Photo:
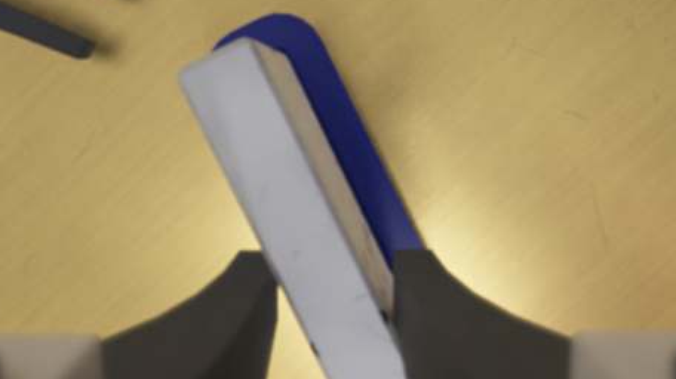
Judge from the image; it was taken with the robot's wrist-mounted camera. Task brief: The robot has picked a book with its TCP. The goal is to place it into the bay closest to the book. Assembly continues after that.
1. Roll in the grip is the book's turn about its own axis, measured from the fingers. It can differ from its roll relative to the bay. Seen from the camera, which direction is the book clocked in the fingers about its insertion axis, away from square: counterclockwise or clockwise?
counterclockwise
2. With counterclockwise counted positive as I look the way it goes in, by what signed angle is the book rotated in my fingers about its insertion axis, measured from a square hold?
25°
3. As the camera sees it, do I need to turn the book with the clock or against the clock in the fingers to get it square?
with
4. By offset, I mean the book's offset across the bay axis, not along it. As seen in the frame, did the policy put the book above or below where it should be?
Below
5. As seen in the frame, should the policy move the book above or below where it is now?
Above
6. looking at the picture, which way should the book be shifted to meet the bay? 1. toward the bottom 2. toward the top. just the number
2
